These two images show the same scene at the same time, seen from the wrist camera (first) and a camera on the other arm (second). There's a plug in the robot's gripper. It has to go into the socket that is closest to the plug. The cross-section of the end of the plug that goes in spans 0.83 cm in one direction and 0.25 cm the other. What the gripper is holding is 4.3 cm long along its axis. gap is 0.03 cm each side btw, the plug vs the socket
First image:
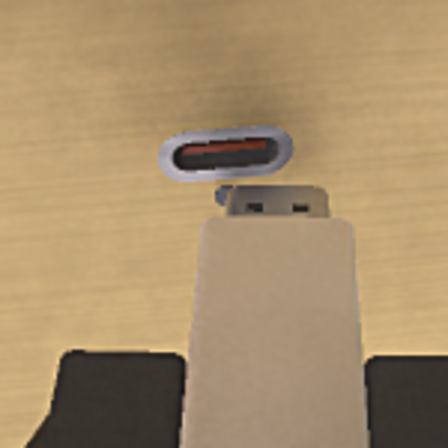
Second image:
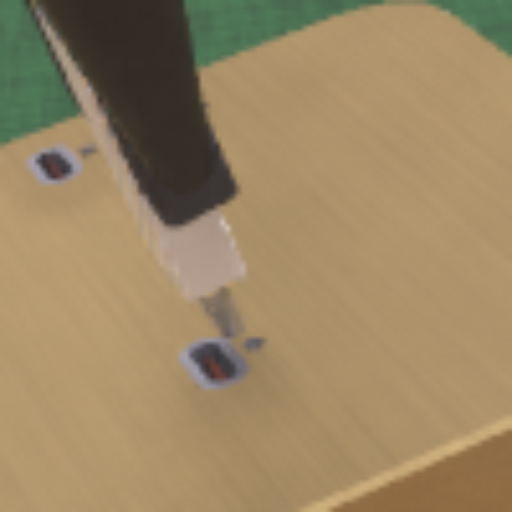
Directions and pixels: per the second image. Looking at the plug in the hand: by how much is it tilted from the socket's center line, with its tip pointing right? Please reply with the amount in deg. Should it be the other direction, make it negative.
+5
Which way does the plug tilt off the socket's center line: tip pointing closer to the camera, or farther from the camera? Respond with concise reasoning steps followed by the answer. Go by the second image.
Tip at (223, 316)
10 mm back along its center line: (188, 240)
If it were straight, that would be at (193, 228)
The difference has a component of 7.9 px closer to the camera
At about 4.43 px/mm, that's 7.9 / 4.43 = 1.8 mm
Its tail end leans asin(1.8 / 10) = 10° that way, so its tip points farther from the camera
Final answer: Farther
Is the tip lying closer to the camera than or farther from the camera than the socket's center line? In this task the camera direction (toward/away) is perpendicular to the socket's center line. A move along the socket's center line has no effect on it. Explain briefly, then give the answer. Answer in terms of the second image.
The second image: tip at (223, 316), socket at (213, 362)
The first image: tip at (277, 196), socket at (225, 153)
Let g be the gap along the axis, d the offset away from the second image's camera, and s the offset to the right in the second image
s ≈ 2.3 mm
In the second image it looks 4.0 mm out along the axis: 0.88 g + 0.47 d = 4.0
In the first image it looks 3.5 mm across the axis (right is positive): 0.95 d - 0.3 s = 3.5
Solving: g = 2.2 mm, d = 4.4 mm
Final answer: Farther
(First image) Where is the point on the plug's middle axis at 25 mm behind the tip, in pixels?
(274, 418)
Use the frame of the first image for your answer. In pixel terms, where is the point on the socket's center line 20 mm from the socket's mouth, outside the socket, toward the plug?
(261, 338)
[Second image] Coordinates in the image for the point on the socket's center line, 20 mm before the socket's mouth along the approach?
(151, 183)
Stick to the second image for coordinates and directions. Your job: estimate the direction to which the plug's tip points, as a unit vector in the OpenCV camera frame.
[0.23, 0.70, 0.67]
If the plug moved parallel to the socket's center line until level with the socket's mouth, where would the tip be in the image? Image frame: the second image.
(229, 335)
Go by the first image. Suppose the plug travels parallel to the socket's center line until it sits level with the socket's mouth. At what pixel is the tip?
(273, 178)
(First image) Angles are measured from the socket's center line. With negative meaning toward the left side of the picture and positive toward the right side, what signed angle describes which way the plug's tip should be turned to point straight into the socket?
-8°
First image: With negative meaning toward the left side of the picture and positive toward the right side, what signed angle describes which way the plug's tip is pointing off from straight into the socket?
+8°
